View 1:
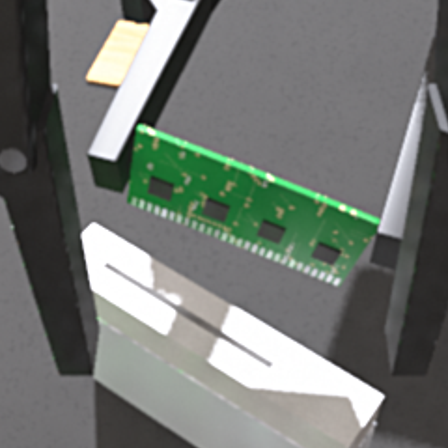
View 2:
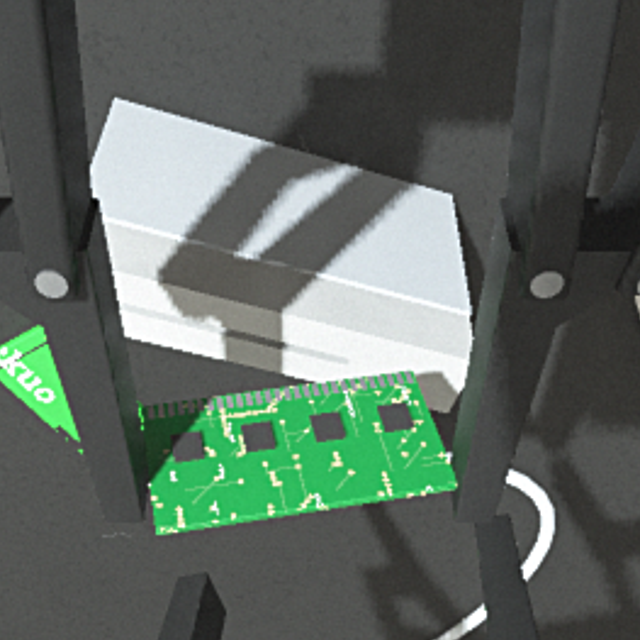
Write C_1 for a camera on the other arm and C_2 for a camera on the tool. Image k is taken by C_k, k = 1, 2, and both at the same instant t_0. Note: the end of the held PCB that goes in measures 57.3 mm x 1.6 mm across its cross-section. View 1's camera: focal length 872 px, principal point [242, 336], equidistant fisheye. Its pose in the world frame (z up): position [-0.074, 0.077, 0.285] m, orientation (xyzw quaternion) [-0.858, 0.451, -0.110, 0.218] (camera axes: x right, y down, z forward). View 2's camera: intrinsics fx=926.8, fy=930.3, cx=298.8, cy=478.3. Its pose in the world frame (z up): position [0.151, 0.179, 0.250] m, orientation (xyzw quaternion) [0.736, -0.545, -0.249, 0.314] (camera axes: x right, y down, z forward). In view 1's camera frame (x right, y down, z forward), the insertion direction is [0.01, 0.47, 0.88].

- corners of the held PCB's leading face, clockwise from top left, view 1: [131, 199], [337, 280], [336, 285], [129, 204]
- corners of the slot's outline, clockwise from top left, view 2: [112, 300], [350, 358], [347, 365], [110, 307]
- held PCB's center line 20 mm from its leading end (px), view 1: [249, 201]
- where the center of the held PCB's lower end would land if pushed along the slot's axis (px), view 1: [235, 300]
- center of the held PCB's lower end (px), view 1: [233, 242]
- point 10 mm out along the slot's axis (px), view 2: [230, 361]
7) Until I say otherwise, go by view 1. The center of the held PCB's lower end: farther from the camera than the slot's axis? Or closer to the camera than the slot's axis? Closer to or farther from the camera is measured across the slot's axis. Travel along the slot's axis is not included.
farther
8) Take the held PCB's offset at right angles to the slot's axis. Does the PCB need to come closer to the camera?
Yes.
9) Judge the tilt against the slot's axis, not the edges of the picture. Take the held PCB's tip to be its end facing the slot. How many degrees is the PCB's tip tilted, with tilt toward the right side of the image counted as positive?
-11°
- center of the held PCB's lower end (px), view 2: [278, 390]
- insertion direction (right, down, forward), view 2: [0.02, -0.73, 0.68]
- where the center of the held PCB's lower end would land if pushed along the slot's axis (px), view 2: [283, 306]
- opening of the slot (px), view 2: [233, 333]
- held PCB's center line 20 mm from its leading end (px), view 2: [297, 461]
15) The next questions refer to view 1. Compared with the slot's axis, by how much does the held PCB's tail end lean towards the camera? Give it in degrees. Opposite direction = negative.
+7
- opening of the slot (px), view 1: [185, 312]
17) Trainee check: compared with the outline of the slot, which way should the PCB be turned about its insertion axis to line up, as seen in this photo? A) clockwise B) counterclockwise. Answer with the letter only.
A
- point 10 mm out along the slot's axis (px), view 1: [182, 294]
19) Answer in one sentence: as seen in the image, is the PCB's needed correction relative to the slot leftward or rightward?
Its needed correction is leftward.
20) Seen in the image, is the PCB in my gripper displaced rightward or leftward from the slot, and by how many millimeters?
Rightward, 14.3 mm
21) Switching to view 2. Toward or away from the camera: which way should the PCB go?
Away from the camera
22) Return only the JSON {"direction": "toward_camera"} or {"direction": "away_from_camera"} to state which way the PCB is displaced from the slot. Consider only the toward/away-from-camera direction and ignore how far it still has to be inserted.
{"direction": "toward_camera"}
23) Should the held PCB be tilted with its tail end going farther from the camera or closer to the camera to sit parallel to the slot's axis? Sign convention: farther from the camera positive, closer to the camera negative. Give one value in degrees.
-1
